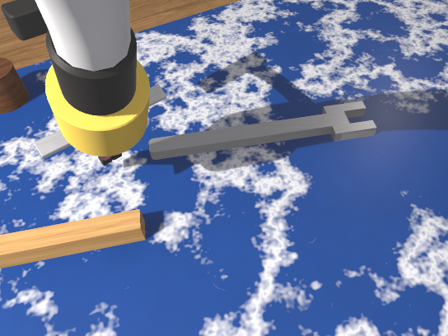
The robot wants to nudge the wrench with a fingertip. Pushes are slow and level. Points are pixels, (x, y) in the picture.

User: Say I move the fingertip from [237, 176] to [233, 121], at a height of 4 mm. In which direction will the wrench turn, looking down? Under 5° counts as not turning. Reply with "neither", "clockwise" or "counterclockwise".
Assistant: clockwise
